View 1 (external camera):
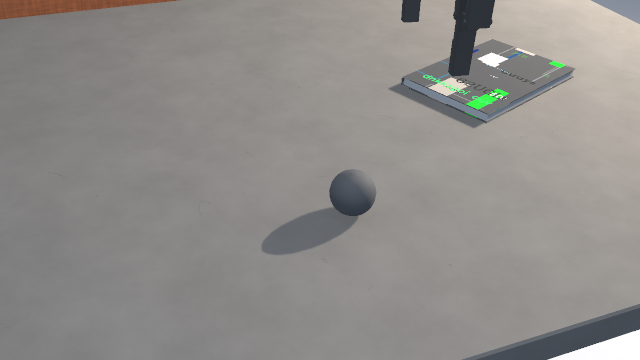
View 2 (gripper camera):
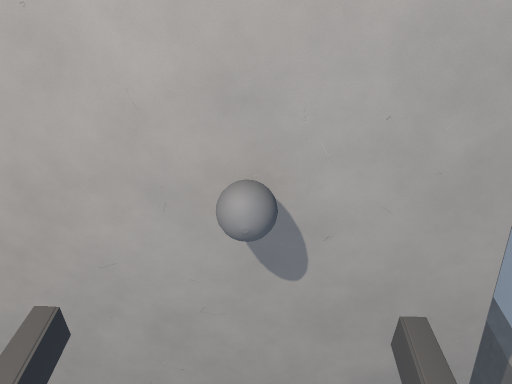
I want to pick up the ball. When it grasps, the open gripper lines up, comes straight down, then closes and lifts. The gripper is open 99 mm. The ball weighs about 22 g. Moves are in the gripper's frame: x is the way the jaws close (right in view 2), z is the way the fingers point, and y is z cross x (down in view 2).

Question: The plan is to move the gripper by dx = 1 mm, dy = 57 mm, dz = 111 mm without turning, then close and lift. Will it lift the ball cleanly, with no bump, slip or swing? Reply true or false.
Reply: false

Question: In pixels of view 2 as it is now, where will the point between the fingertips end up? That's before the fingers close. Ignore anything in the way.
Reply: [248, 232]

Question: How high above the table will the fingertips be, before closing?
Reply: 43 mm
